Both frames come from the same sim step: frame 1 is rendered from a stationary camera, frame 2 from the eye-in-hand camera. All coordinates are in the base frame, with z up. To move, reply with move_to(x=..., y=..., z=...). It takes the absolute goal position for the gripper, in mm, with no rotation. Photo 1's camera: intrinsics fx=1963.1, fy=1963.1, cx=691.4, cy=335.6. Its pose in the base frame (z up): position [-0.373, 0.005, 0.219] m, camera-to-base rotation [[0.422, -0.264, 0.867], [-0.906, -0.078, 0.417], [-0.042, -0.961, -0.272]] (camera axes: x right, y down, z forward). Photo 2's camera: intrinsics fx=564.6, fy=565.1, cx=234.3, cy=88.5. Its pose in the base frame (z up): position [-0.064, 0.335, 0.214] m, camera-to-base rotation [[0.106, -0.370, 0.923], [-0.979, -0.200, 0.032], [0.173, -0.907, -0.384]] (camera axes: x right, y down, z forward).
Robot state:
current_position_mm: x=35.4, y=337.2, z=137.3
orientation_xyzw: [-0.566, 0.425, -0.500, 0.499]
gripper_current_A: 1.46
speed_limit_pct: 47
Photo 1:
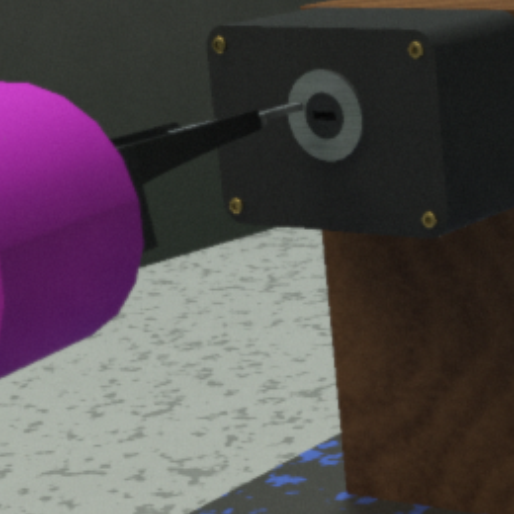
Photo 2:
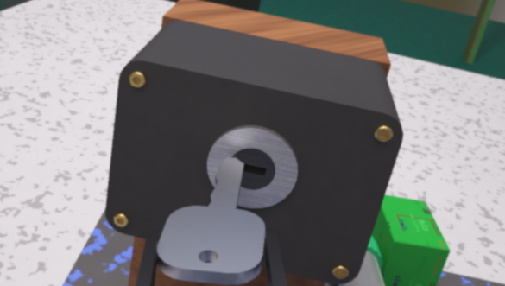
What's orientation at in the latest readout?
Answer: [-0.566, 0.425, -0.500, 0.499]
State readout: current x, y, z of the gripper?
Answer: x=35.4, y=337.2, z=137.3
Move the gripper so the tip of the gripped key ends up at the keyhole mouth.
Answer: move_to(x=38.4, y=331.2, z=134.2)
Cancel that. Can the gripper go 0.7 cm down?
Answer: move_to(x=35.4, y=337.2, z=130.3)
